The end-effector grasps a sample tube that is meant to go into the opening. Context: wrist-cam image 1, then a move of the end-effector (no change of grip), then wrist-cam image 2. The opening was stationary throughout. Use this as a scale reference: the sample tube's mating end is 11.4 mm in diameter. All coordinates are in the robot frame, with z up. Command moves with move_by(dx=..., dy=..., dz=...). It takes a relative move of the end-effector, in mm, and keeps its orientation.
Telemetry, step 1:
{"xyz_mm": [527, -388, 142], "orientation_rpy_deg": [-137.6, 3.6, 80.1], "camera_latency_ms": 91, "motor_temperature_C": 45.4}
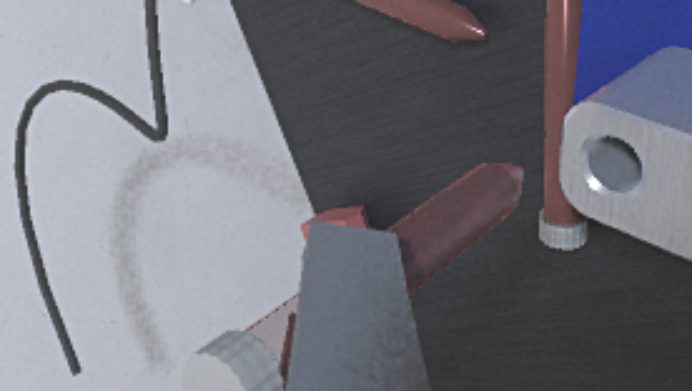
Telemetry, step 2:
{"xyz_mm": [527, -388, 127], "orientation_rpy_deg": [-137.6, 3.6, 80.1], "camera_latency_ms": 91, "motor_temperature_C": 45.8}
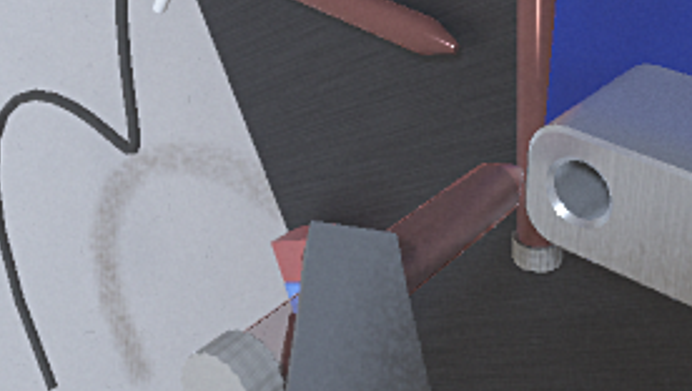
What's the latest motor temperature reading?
45.8 C
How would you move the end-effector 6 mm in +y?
move_by(dx=0, dy=6, dz=0)
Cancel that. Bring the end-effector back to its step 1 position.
move_by(dx=0, dy=0, dz=15)
